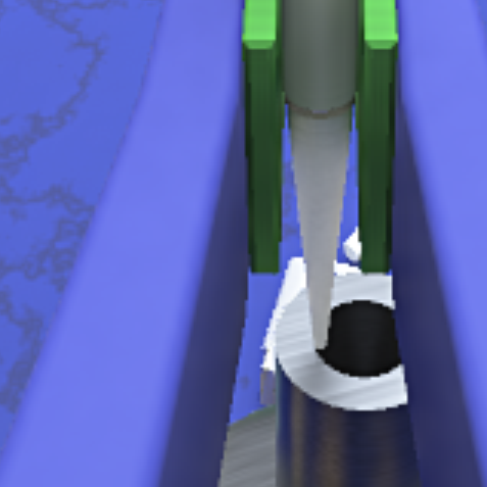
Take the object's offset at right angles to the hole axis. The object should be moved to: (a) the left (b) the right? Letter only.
b
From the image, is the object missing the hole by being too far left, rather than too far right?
Yes
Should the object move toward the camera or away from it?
away
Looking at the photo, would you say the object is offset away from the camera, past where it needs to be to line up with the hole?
No
